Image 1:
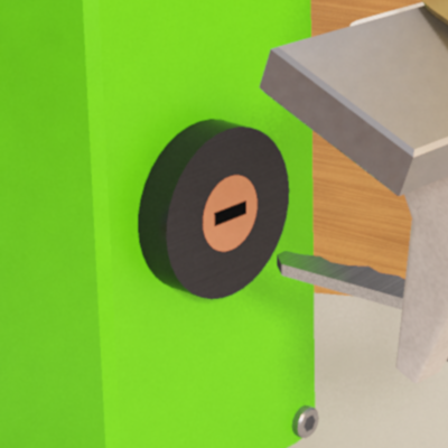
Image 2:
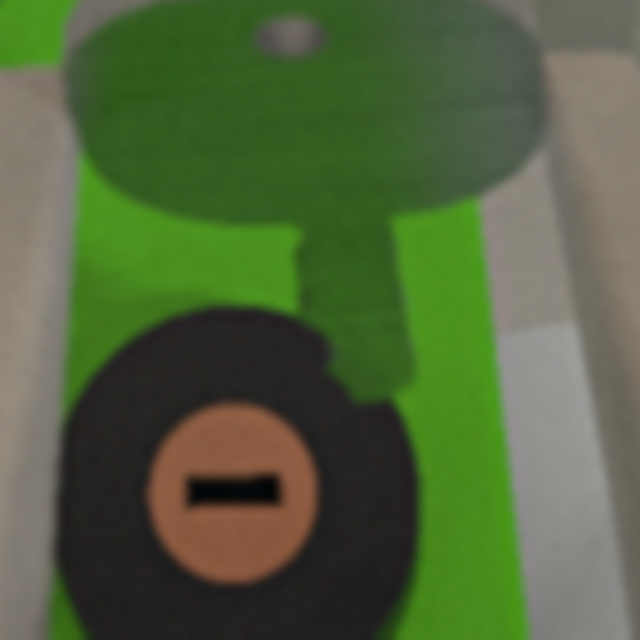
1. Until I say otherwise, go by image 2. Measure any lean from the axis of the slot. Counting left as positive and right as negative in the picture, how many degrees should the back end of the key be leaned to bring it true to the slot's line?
-4°
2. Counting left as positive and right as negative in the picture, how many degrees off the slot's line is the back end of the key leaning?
4°
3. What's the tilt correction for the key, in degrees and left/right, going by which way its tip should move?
4° left
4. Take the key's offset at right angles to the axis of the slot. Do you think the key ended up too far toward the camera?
Yes
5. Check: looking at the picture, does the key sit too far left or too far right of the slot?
Too far right
